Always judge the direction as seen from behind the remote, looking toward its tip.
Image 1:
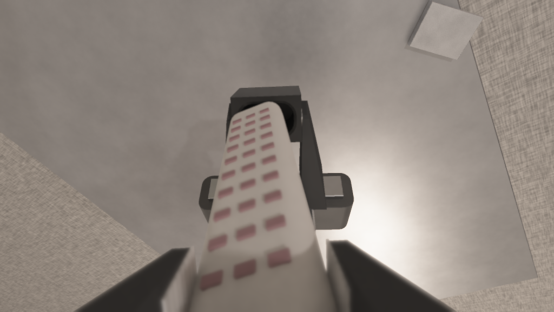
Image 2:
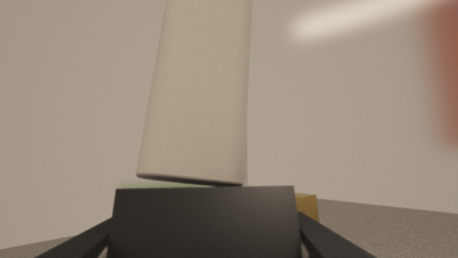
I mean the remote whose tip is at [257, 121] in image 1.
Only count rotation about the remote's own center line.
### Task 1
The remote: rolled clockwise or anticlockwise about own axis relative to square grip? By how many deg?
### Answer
anticlockwise, 18°
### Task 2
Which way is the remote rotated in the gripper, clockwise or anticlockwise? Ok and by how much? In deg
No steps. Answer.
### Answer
anticlockwise, 18°
